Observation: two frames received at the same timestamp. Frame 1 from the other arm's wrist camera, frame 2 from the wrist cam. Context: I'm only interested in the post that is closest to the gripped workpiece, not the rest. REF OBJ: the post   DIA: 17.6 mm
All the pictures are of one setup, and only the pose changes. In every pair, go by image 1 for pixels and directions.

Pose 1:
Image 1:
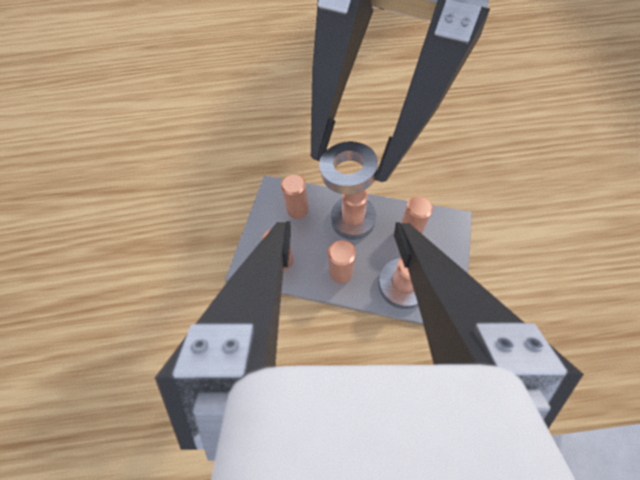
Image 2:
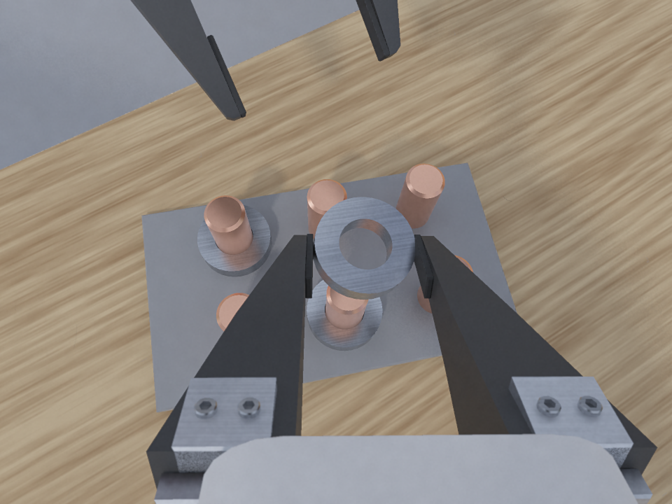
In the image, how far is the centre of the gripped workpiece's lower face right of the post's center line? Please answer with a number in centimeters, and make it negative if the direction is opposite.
-0.48
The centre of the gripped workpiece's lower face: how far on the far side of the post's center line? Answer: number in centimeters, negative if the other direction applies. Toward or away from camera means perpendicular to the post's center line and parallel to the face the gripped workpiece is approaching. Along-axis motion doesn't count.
-0.47
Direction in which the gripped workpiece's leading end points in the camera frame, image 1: [0.11, 0.51, 0.85]

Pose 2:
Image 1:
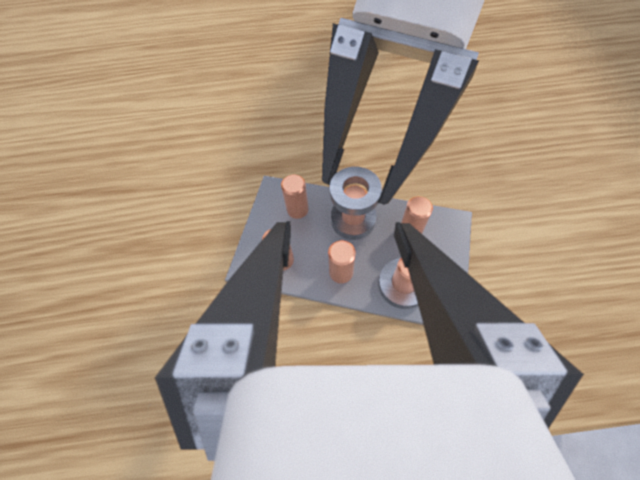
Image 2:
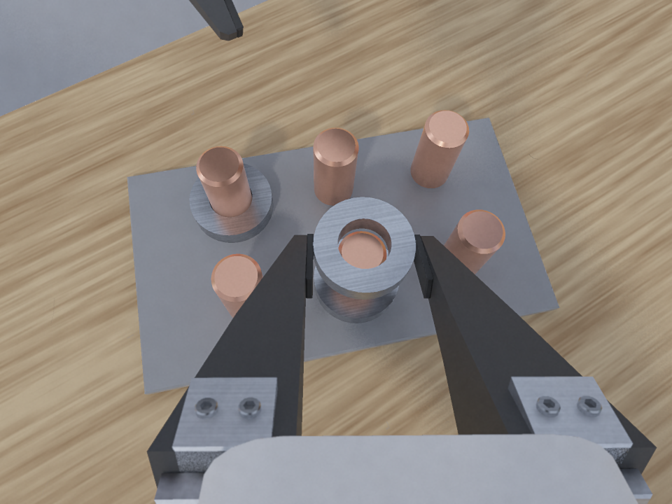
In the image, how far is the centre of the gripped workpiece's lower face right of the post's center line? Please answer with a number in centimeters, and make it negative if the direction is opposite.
0.00
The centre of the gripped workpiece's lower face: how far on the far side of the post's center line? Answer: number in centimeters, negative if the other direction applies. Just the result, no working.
0.00
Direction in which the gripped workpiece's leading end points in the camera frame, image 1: [0.03, 0.46, 0.89]

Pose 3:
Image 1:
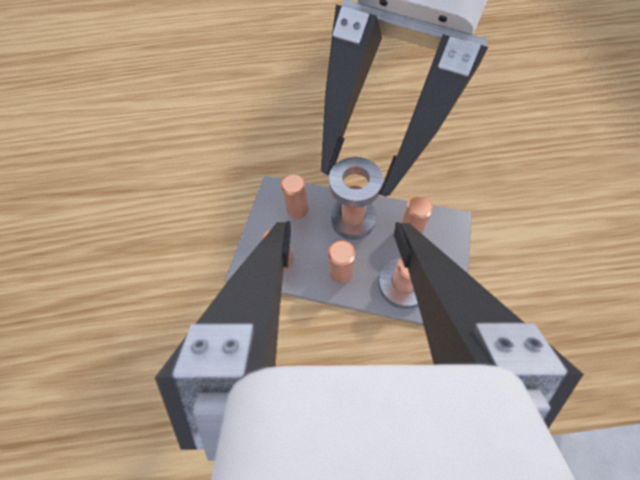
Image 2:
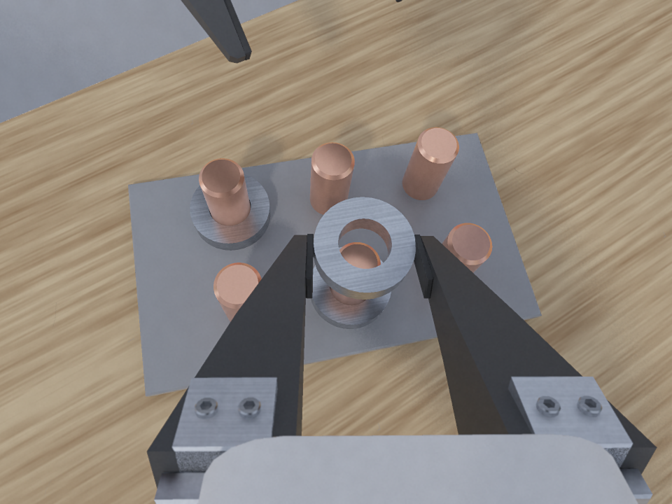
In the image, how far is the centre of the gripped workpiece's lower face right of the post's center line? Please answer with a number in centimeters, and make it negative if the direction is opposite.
-0.03
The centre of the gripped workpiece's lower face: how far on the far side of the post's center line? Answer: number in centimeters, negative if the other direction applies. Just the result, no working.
0.00
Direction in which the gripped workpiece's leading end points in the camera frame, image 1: [0.03, 0.46, 0.89]

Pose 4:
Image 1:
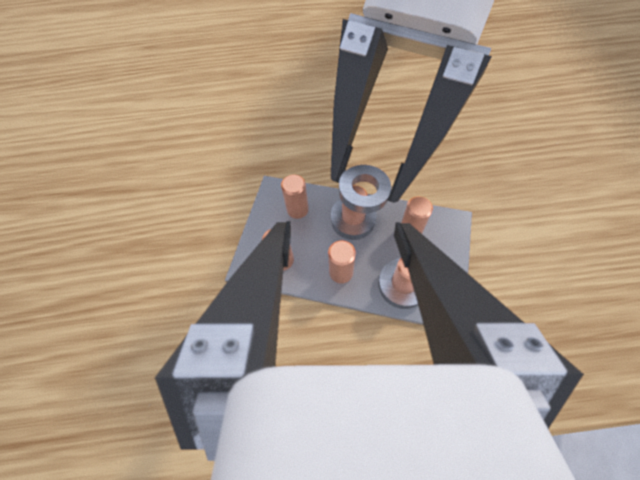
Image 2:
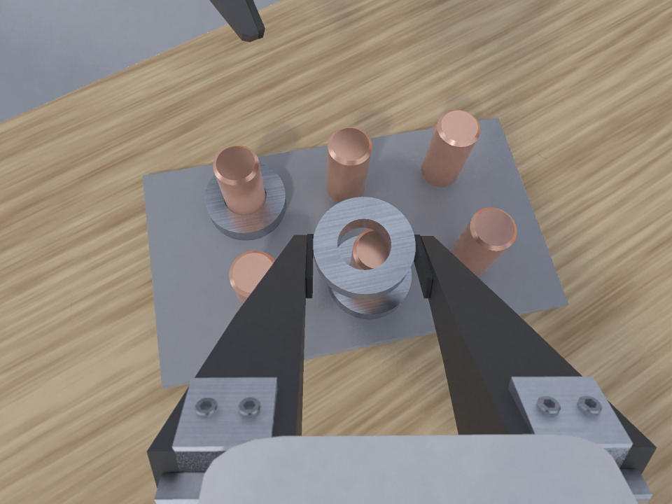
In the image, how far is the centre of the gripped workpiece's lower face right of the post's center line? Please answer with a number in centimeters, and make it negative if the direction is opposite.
0.59
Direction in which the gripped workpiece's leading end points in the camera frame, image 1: [-0.01, 0.49, 0.87]
